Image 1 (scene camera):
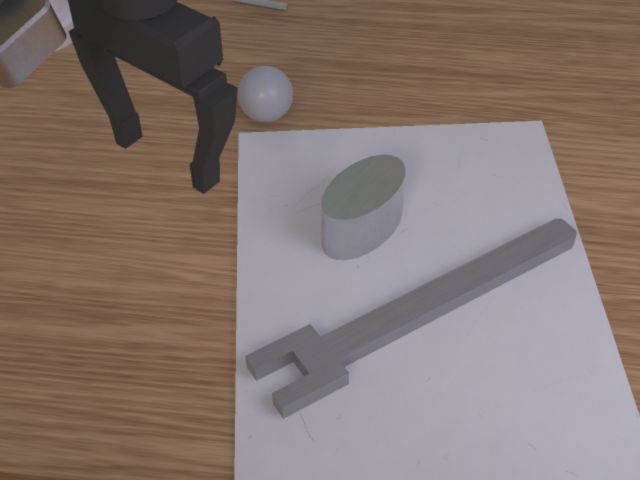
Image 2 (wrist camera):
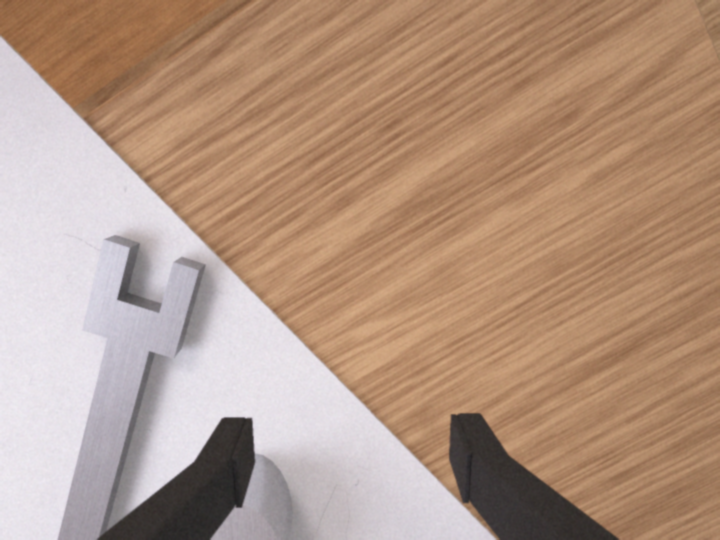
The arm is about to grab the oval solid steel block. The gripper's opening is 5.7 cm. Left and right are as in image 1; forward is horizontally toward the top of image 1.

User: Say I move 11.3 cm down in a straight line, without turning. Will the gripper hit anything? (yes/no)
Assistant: no
